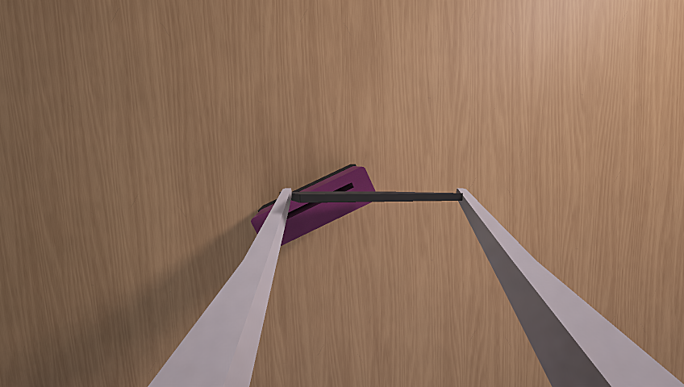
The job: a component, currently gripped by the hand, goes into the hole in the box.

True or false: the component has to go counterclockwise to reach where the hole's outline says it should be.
True.

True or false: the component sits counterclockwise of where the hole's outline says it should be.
False.

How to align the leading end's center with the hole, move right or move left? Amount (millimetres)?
13.3 mm left

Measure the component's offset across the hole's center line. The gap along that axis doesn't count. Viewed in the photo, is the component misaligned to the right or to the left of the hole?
Right

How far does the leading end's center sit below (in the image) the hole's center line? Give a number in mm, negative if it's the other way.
-9.3

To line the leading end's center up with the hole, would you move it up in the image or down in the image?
down

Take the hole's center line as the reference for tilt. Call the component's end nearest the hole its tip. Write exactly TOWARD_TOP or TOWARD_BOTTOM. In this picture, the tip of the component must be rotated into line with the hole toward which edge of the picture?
TOWARD_TOP

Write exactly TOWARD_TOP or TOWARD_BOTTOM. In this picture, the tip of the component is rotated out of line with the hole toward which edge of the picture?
TOWARD_BOTTOM

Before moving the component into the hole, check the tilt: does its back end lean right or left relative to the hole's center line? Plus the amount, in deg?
9° right

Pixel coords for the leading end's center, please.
[330, 193]

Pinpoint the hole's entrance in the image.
[309, 205]

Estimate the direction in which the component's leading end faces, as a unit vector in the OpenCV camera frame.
[-0.26, -0.01, 0.97]

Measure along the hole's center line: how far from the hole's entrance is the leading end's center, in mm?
Can't tell exactly from nearly end-on: roughly 5 to 29 mm. A look from the side would settle it.

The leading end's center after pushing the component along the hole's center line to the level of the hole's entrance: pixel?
[328, 191]

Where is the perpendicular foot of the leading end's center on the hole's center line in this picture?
[310, 208]
